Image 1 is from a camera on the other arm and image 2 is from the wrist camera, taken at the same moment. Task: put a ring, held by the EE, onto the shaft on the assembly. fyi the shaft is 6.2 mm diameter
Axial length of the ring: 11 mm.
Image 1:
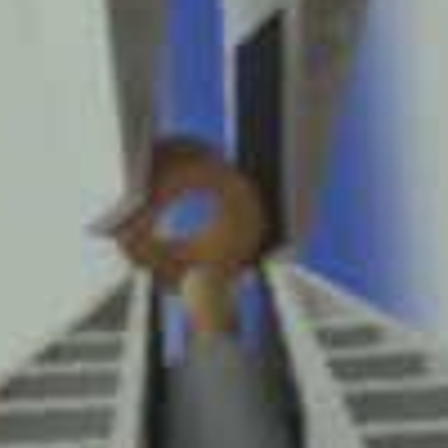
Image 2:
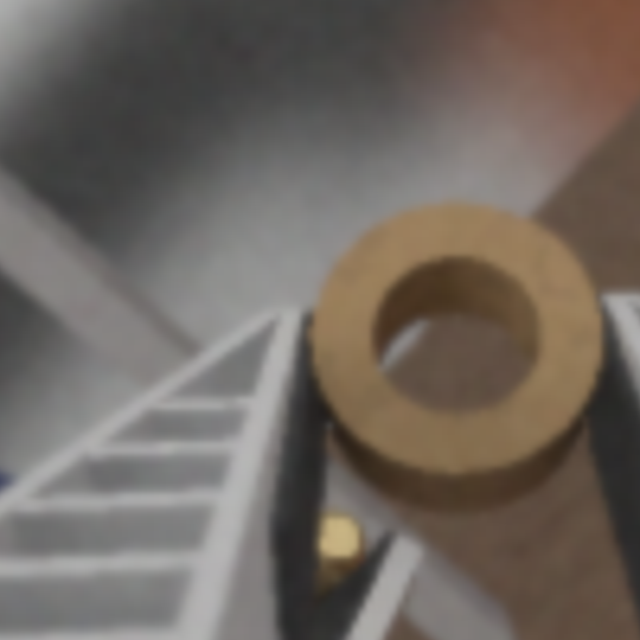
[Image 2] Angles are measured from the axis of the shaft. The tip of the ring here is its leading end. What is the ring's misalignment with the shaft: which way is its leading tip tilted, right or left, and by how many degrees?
Right, 20 degrees
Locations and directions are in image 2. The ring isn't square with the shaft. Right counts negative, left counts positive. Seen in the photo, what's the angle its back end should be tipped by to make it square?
-20°
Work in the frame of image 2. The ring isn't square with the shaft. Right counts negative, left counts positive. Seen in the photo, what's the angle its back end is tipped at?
20°
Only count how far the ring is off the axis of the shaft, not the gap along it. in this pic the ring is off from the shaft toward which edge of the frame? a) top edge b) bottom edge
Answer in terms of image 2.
a
